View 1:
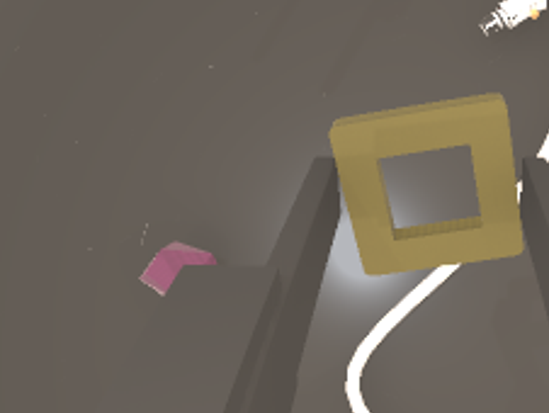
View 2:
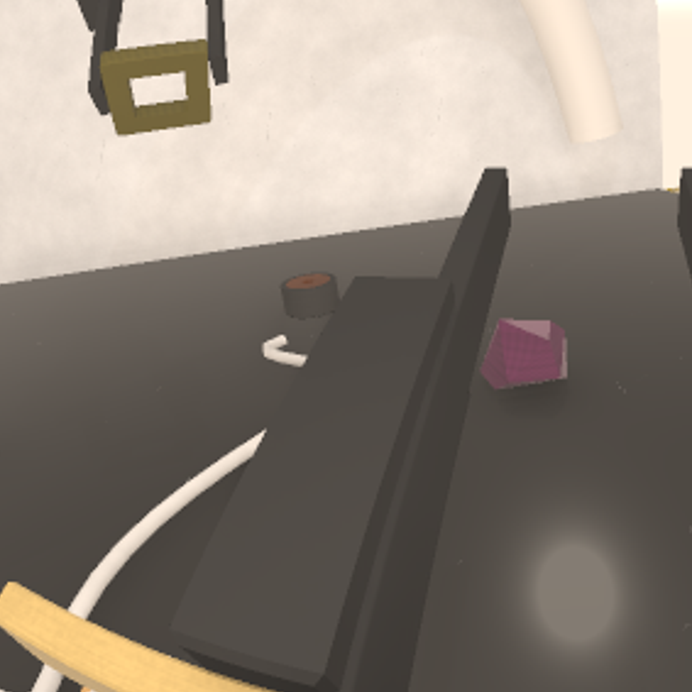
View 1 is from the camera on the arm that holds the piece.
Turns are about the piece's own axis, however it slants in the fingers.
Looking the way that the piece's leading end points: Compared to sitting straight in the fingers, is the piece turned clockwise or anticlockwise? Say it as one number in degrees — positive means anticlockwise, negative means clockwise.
10
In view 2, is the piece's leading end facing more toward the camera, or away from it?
Toward
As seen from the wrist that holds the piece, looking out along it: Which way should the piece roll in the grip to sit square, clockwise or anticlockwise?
Clockwise
